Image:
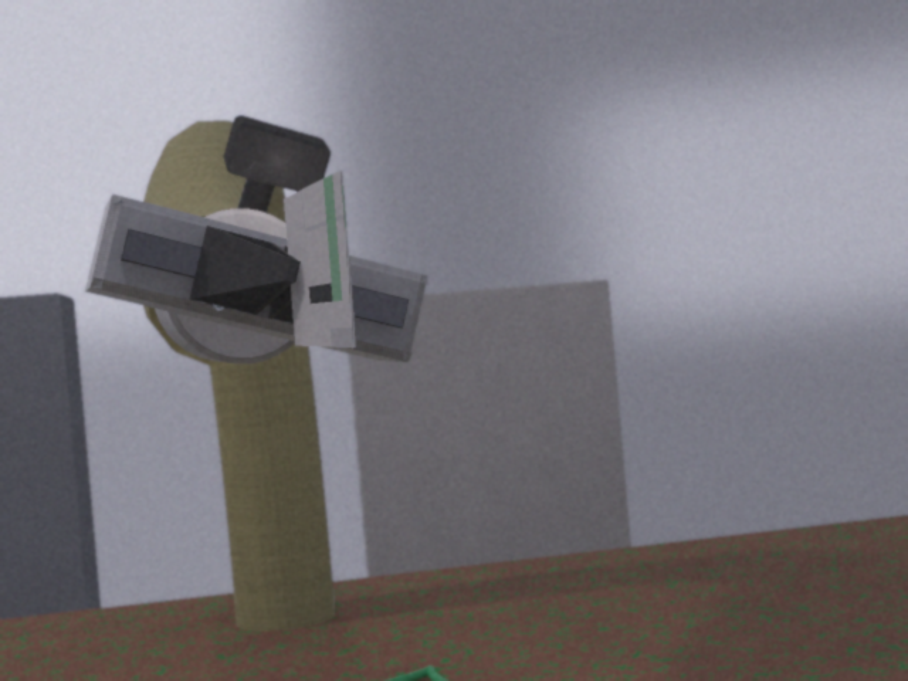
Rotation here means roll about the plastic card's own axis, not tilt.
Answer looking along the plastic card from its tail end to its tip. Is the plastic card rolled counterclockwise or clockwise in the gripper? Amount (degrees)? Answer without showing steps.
clockwise, 17.7°
